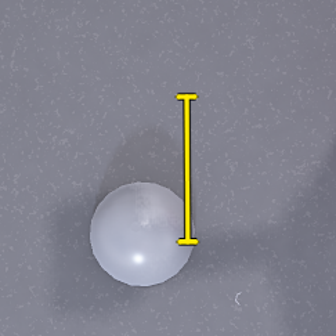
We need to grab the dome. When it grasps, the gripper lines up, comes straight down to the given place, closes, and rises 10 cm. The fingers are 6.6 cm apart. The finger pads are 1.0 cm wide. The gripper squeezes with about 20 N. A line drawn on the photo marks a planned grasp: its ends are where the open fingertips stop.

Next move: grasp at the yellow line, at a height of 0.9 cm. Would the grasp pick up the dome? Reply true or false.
false
